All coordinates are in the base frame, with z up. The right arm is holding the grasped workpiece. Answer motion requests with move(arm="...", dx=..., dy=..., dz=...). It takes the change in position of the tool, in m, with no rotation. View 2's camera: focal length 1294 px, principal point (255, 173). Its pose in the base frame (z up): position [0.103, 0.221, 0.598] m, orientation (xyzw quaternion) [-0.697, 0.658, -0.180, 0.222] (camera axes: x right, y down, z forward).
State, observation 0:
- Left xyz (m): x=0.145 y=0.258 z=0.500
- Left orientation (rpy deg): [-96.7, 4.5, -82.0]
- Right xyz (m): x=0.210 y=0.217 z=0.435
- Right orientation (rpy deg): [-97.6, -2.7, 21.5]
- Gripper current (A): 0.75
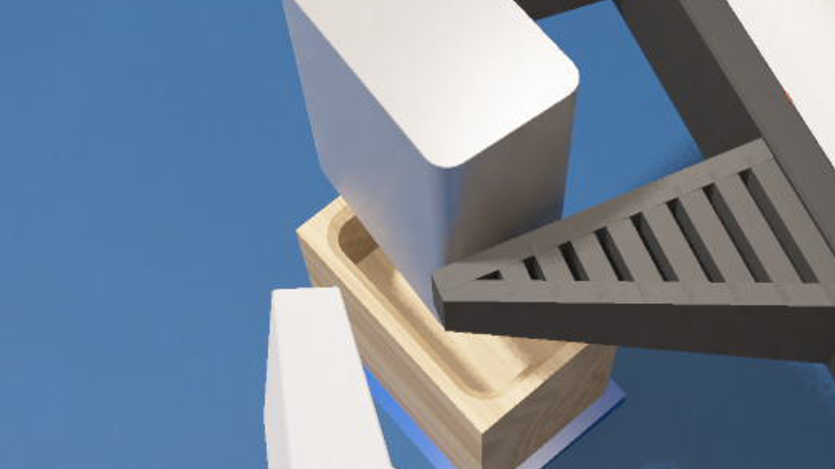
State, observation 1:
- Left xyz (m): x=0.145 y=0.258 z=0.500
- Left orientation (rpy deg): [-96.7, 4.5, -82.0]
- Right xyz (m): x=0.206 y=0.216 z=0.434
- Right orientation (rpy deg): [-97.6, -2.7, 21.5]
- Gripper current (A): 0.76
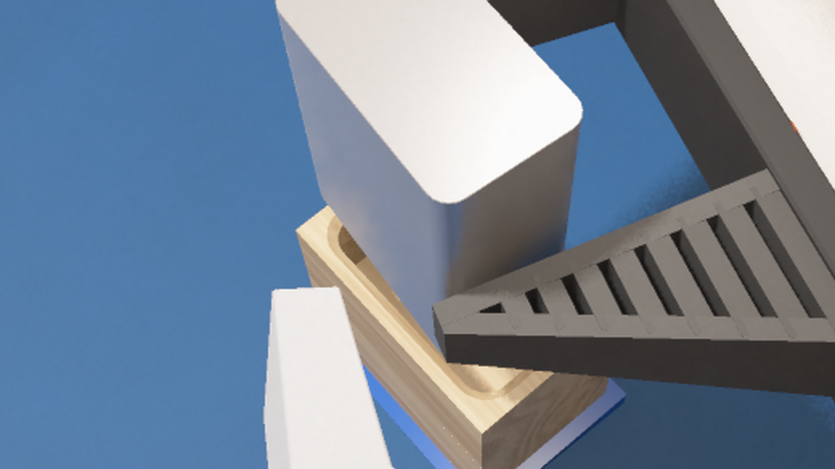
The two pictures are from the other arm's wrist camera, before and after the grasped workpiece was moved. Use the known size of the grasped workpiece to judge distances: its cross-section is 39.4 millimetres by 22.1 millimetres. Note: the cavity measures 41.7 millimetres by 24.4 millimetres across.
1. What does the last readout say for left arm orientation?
[-96.7, 4.5, -82.0]
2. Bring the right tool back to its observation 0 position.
move(arm="right", dx=0.004, dy=0.001, dz=0.001)
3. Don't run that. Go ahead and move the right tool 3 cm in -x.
move(arm="right", dx=-0.030, dy=0.000, dz=0.000)
